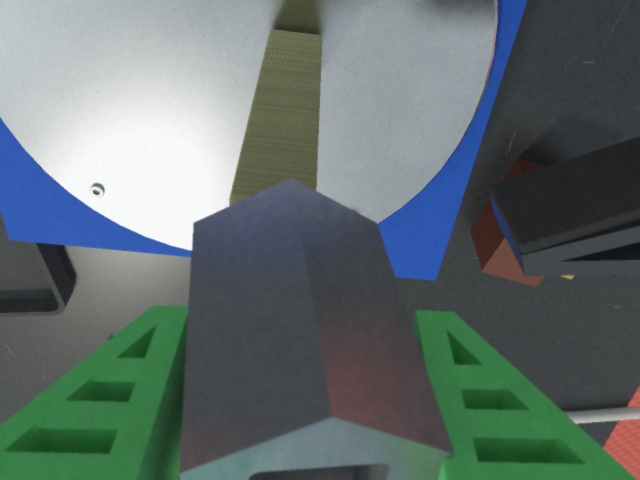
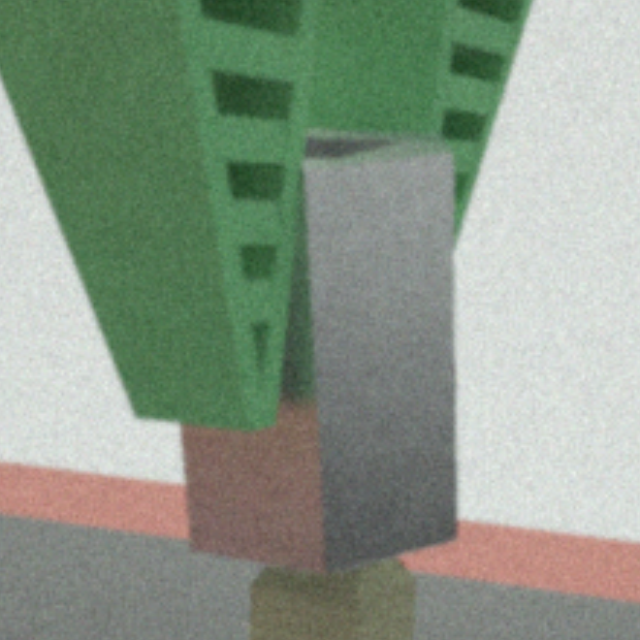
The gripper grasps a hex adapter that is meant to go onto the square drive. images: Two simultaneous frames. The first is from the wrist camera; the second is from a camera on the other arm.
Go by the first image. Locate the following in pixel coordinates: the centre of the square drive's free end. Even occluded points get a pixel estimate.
x=269, y=239
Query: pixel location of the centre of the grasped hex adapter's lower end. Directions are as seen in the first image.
x=283, y=260
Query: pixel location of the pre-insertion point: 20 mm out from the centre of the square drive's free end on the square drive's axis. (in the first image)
x=255, y=342
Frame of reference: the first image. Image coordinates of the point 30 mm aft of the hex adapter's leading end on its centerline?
x=308, y=452
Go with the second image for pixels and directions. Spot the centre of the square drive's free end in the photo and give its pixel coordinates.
x=335, y=561
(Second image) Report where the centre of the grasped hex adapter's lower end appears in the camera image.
x=324, y=521
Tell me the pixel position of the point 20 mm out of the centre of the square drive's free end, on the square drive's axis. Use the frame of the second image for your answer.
x=341, y=359
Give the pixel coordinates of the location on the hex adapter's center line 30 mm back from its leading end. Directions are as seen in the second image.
x=308, y=208
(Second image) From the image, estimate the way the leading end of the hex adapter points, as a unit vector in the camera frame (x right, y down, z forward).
[0.02, 0.92, 0.40]
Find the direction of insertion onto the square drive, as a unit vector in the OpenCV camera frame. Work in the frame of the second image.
[-0.05, 0.96, 0.27]
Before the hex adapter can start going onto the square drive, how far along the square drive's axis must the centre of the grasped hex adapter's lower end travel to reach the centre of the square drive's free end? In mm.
4.5 mm
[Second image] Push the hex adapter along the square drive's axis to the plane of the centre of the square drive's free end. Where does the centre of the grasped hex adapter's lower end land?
x=323, y=566
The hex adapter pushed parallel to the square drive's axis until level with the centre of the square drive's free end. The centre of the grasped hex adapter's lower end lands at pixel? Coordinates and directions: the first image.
x=285, y=241
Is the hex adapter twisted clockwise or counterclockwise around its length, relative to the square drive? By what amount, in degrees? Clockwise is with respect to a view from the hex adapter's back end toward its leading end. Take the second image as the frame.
0 deg
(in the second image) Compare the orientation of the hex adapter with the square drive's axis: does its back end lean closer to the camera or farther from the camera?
Closer
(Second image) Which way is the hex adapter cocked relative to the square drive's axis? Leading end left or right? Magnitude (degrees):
Right, 4 deg
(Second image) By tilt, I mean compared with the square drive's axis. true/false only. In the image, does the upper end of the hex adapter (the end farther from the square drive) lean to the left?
true
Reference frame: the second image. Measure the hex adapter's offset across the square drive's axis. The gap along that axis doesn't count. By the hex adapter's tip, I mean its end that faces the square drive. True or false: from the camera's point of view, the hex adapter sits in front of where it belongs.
True
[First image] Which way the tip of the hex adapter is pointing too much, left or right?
It points too much to the left.
